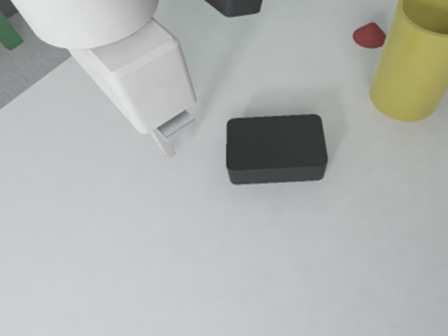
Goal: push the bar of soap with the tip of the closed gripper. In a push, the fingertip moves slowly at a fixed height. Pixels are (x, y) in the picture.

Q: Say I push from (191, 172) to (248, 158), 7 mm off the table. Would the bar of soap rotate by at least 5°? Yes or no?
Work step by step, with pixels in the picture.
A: In the picture, it goes mostly right.
The center of mass is at (275, 149).
The push's line passes through the center of mass.
Pushing right, through the center of mass, slides it with almost no turn.
Answer: No
